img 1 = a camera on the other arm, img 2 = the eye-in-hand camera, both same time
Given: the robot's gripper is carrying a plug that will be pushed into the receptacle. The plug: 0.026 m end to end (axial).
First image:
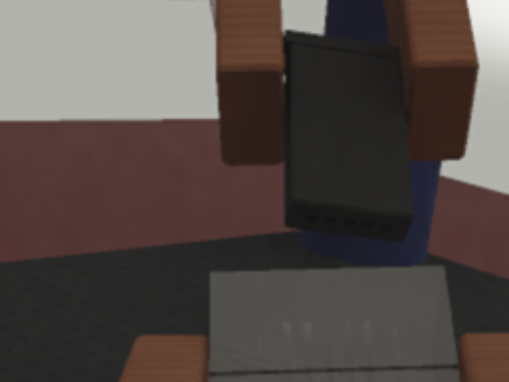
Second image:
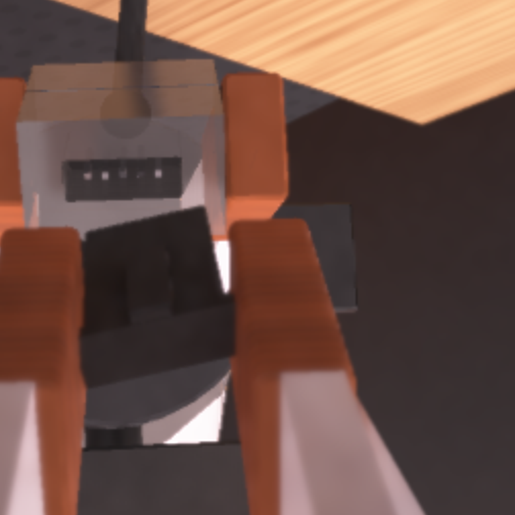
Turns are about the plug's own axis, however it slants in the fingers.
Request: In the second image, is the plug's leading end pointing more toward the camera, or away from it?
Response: away
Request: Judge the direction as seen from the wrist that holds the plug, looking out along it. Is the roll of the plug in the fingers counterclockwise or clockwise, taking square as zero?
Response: counterclockwise
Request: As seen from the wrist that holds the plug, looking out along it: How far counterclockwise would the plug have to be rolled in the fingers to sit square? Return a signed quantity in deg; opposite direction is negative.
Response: -11
